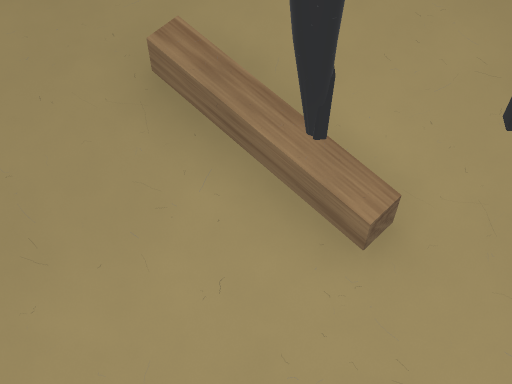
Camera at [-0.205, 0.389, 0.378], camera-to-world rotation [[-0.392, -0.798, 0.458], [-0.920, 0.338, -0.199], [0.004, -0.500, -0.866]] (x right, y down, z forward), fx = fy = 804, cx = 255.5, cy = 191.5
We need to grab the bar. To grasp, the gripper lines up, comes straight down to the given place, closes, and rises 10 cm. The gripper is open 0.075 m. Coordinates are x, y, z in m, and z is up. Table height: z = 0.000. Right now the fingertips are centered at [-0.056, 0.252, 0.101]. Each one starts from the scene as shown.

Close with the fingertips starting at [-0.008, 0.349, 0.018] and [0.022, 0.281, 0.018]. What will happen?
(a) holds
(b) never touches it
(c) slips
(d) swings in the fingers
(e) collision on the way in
e

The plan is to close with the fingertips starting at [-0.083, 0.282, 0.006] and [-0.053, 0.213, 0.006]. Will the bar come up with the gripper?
No.

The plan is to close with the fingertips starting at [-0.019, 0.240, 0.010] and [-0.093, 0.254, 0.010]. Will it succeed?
No

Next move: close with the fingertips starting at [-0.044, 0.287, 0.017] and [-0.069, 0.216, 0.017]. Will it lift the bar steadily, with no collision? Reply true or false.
false

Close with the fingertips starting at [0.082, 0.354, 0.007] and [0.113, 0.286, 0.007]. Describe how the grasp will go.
It's held firmly, and lifts cleanly.

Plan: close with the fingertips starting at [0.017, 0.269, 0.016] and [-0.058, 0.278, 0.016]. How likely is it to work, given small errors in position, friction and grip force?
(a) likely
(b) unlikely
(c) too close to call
b

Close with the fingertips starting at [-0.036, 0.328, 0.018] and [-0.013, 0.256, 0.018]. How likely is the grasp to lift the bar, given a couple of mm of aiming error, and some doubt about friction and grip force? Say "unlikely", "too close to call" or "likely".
too close to call
